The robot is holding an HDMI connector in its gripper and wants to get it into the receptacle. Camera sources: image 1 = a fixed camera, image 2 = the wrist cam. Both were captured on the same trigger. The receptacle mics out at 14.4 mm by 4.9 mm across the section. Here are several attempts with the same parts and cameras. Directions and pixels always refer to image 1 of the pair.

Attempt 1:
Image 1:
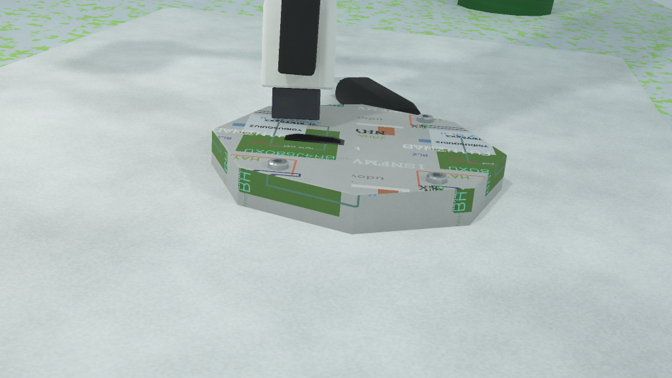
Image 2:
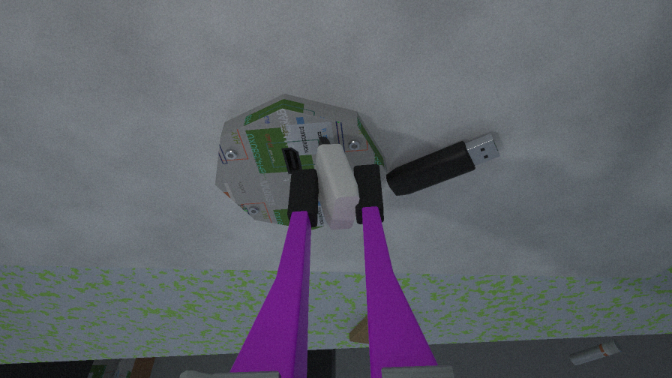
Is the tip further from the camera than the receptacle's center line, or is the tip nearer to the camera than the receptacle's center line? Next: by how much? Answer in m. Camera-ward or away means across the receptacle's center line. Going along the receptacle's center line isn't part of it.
0.0149 m further

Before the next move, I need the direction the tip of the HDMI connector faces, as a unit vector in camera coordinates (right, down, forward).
[-0.04, 0.99, 0.12]

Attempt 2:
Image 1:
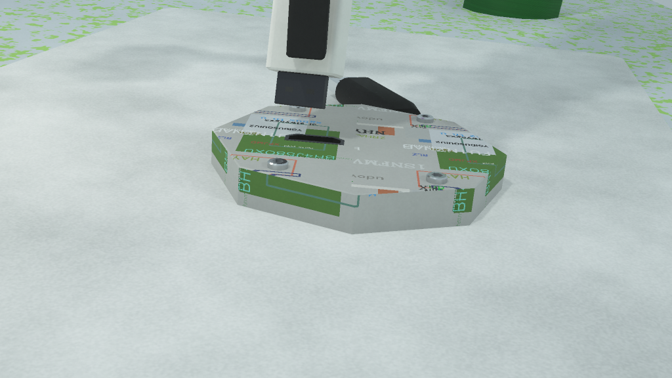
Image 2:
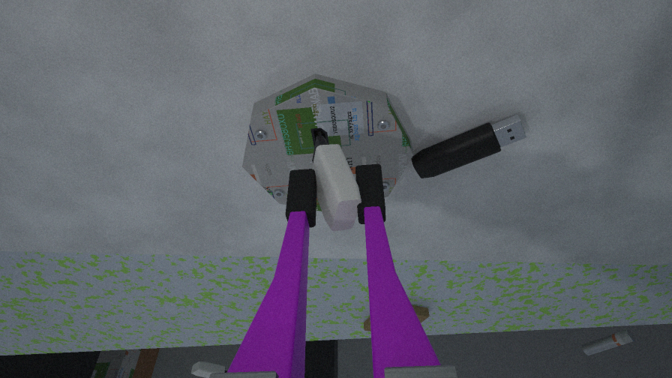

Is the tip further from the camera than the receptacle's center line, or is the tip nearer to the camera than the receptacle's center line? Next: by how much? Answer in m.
0.0002 m further

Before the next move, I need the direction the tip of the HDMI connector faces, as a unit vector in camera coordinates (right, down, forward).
[-0.12, 0.99, 0.07]

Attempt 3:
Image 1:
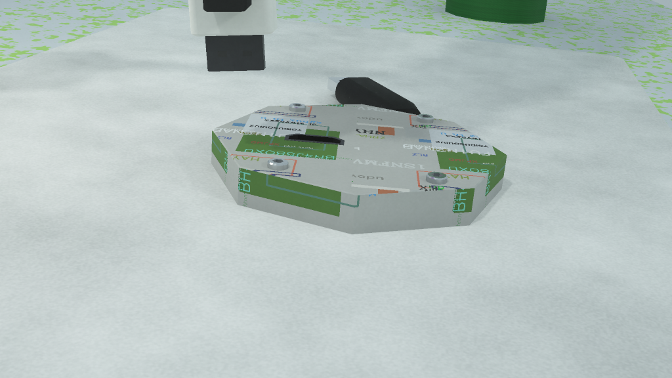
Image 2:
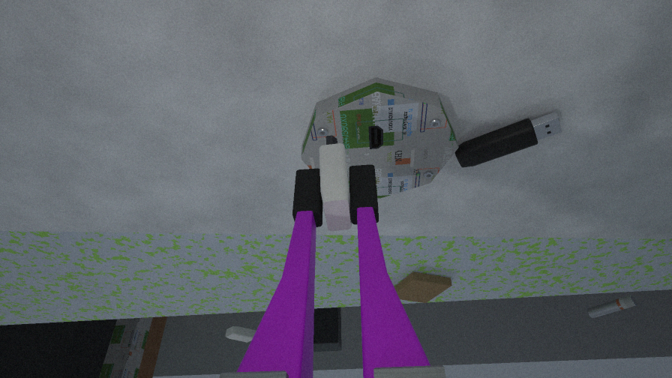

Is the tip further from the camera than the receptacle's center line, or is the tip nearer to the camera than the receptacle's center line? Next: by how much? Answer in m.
0.0178 m nearer

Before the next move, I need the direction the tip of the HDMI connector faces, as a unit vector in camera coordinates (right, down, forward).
[0.03, 0.95, 0.30]
